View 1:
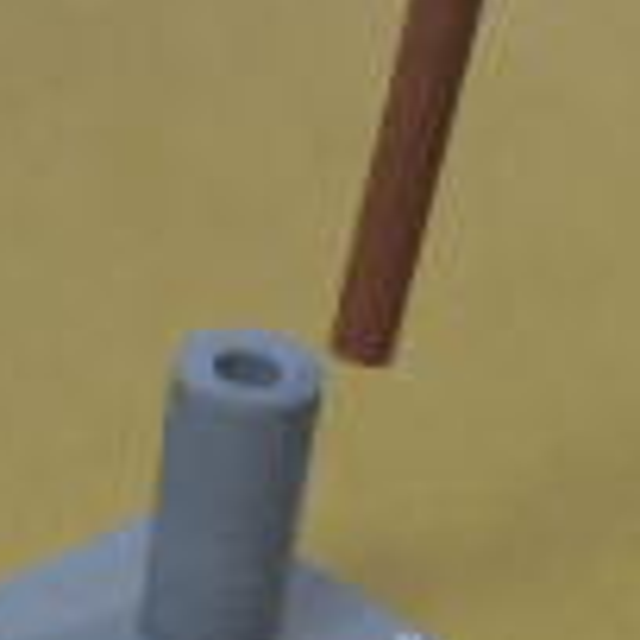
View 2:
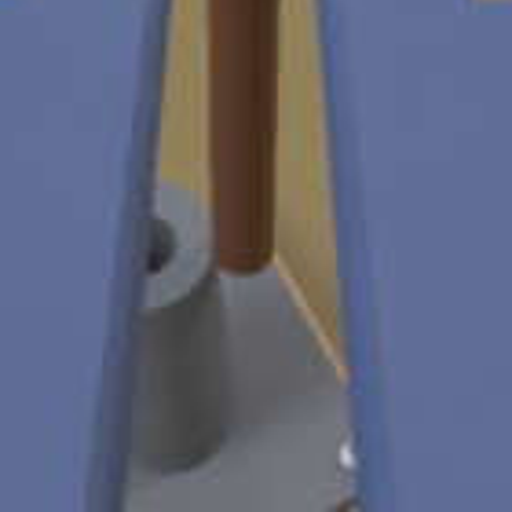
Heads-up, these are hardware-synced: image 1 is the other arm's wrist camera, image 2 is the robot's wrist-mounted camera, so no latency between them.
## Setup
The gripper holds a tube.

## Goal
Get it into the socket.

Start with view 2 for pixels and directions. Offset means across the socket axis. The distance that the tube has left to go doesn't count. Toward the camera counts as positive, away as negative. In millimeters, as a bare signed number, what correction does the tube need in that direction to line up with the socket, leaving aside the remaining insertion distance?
-6.3
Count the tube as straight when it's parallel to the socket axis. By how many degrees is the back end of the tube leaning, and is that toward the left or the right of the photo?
4.3°, toward the right.
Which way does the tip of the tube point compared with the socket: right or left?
Left
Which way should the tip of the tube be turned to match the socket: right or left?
Right
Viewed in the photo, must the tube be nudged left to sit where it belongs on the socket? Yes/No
Yes
